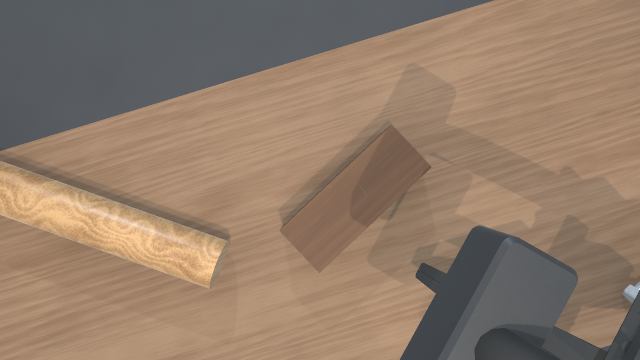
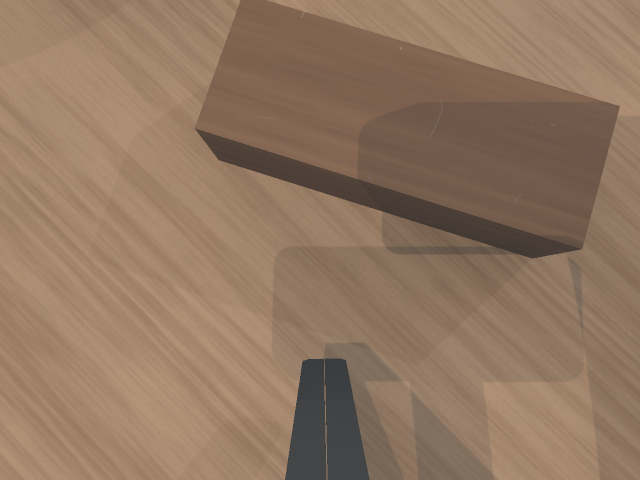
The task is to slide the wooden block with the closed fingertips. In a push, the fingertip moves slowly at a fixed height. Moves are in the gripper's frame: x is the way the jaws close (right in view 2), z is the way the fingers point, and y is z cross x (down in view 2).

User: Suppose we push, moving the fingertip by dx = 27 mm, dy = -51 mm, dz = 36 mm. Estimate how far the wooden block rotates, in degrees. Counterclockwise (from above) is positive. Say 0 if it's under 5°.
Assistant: 29

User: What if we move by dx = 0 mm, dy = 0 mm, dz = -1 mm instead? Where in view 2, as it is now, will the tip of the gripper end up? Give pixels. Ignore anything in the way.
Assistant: (324, 370)

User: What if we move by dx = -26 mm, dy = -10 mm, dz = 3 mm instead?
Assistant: (207, 329)

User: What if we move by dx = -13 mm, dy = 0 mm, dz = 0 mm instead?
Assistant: (268, 370)
